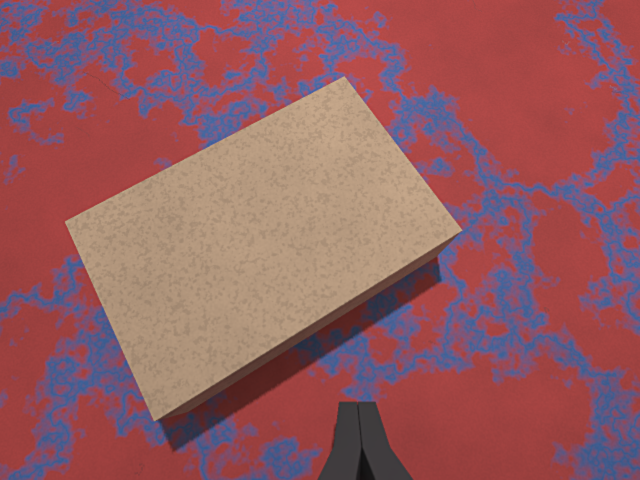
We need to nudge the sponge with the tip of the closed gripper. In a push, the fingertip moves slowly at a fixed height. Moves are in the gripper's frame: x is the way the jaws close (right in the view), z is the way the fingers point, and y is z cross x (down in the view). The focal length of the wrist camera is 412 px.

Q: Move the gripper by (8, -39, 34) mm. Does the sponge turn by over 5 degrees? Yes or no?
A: Yes

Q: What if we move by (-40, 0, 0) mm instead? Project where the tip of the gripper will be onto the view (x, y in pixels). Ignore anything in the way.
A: (223, 418)

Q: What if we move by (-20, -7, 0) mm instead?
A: (289, 402)
